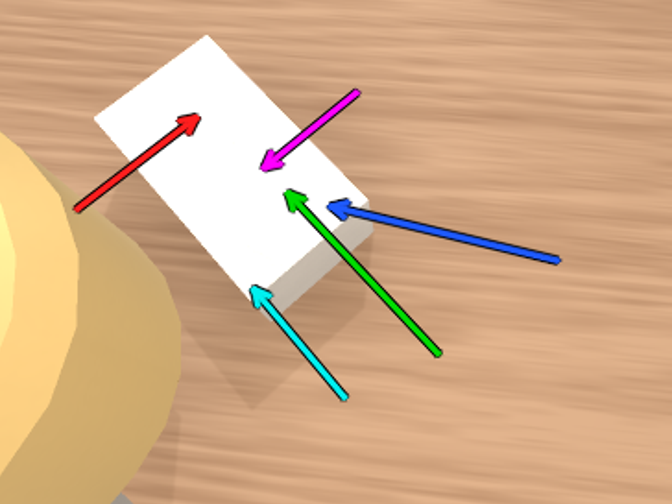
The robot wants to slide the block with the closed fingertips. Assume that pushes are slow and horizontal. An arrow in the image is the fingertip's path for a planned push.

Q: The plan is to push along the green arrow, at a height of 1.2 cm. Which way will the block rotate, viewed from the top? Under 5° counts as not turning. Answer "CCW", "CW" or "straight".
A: CCW
